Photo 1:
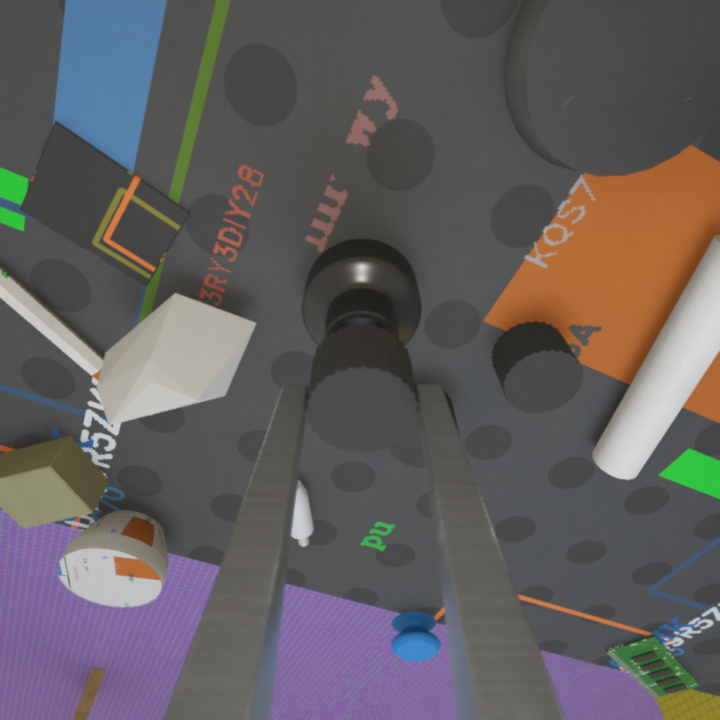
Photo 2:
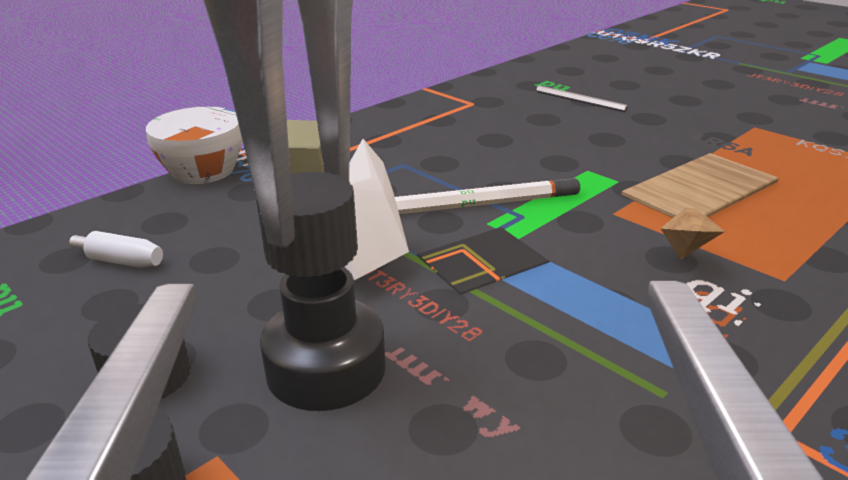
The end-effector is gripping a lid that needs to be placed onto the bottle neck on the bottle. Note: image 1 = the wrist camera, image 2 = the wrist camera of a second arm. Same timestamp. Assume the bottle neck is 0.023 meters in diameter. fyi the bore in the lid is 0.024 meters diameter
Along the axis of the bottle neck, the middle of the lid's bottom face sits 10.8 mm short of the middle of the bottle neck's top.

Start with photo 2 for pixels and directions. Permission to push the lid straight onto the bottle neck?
Yes. It's lined up and straight, so slide it straight on.

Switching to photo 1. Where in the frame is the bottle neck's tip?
(361,345)

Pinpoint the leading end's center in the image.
(361,367)

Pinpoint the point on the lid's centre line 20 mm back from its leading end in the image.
(362,412)

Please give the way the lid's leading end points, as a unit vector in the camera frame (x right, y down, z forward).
[0.00, -0.56, 0.83]

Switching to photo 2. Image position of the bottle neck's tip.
(316,280)

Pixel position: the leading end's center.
(311,251)

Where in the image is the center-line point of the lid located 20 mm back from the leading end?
(305,192)

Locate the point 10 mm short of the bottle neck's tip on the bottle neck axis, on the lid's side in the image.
(313,253)

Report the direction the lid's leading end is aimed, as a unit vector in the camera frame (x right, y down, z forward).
[0.02, 0.85, 0.53]

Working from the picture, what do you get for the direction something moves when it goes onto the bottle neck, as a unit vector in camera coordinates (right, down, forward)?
[0.01, 0.85, 0.52]

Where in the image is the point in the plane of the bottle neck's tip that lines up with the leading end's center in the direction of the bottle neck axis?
(315,280)

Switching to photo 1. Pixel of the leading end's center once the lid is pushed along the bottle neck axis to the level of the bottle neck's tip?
(361,346)
